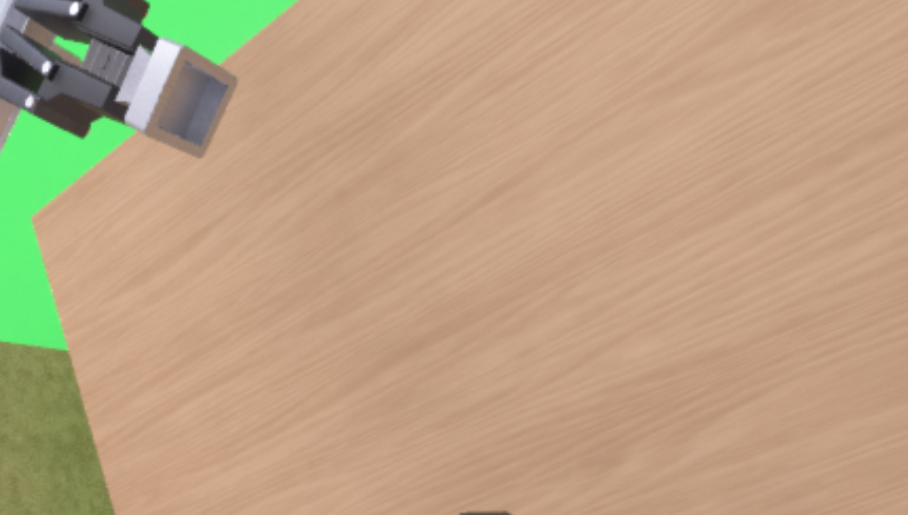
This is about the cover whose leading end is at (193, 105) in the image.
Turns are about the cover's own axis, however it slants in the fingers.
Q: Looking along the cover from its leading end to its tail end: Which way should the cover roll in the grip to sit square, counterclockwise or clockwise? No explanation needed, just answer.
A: clockwise
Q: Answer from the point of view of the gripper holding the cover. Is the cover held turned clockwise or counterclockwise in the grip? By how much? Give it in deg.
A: 4 deg clockwise
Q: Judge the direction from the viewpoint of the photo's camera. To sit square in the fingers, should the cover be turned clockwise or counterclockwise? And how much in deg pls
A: 4 deg clockwise
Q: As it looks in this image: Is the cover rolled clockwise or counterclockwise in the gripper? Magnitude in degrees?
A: 4 deg counterclockwise
